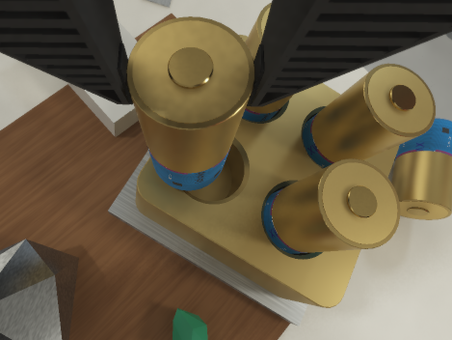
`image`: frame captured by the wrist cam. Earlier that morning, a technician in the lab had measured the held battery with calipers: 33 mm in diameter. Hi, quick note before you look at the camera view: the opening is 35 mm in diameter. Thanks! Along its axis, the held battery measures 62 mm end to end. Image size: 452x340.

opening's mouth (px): [211, 164]
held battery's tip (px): [188, 155]
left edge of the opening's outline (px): [175, 162]
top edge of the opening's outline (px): [210, 131]
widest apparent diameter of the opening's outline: 72 px
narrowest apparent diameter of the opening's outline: 66 px
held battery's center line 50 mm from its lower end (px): [189, 93]
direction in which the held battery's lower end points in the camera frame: [0.02, 0.23, 0.97]
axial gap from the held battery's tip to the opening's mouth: 6.9 mm
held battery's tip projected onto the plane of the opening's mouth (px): [185, 160]
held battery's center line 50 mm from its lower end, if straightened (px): [220, 95]
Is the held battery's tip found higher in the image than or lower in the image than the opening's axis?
higher
